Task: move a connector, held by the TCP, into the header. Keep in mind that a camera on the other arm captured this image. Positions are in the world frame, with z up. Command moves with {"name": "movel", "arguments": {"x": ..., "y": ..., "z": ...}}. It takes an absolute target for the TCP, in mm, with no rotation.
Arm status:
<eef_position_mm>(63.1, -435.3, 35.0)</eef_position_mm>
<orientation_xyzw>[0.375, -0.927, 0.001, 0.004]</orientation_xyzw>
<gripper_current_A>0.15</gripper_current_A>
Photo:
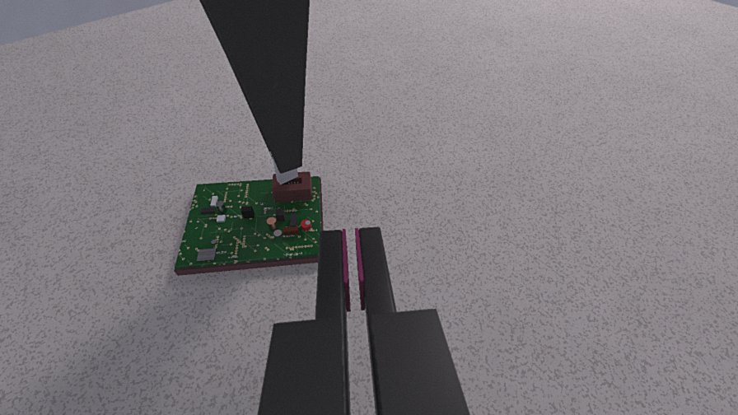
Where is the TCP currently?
(63.1, -435.3, 35.0)

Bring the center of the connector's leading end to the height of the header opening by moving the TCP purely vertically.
{"name": "movel", "arguments": {"x": 63.1, "y": -435.3, "z": 32.9}}

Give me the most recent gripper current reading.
0.15 A
